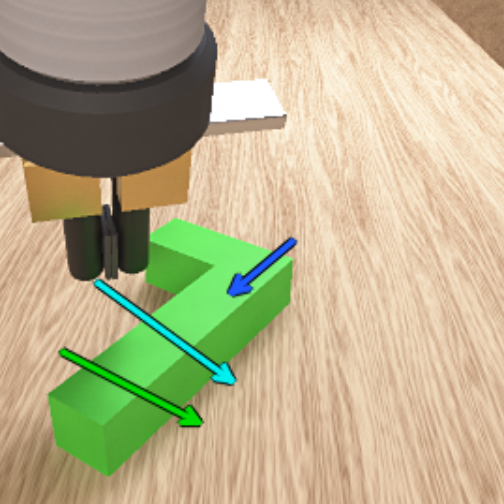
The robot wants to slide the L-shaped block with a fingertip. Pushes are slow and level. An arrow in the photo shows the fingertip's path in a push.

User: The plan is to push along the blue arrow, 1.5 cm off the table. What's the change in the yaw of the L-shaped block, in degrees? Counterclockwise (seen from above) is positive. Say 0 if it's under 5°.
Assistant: 0
